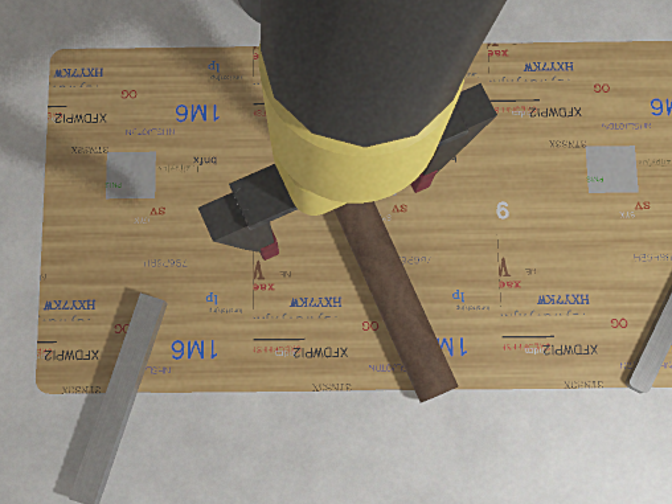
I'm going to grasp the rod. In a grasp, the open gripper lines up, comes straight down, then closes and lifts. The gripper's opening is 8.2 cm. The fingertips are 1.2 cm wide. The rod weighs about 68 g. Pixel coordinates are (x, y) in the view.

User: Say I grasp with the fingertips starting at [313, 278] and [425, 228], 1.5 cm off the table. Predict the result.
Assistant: It's held firmly, and lifts cleanly.
